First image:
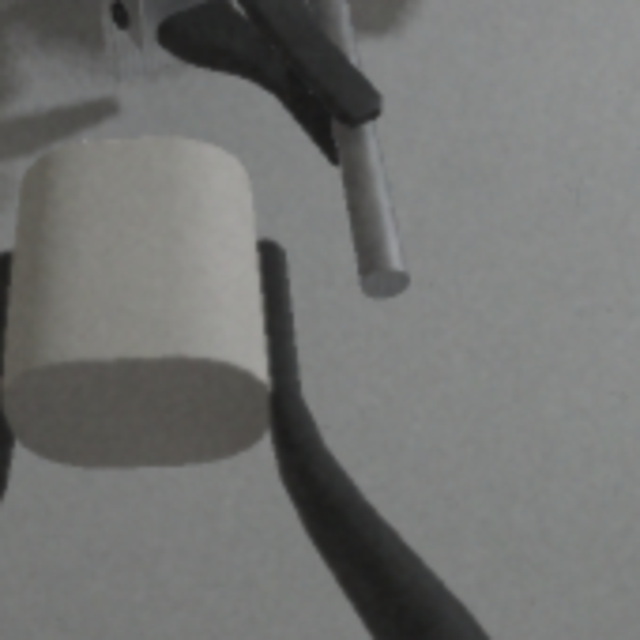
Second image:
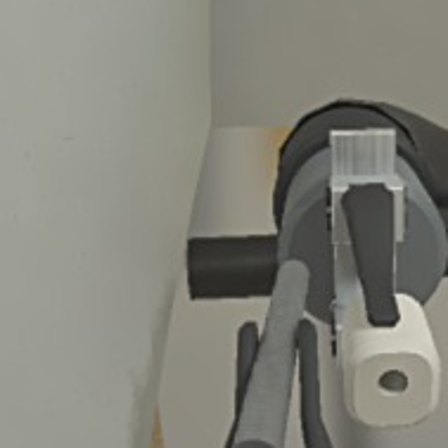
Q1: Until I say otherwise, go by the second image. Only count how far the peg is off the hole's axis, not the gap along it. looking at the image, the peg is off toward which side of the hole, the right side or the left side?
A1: the left side
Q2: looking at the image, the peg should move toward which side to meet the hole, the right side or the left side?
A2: the right side
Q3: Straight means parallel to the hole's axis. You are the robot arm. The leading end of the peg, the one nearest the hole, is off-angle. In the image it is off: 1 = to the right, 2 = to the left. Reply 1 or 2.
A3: 1
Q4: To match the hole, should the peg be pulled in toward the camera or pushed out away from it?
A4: Pushed out
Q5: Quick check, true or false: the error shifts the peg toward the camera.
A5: True
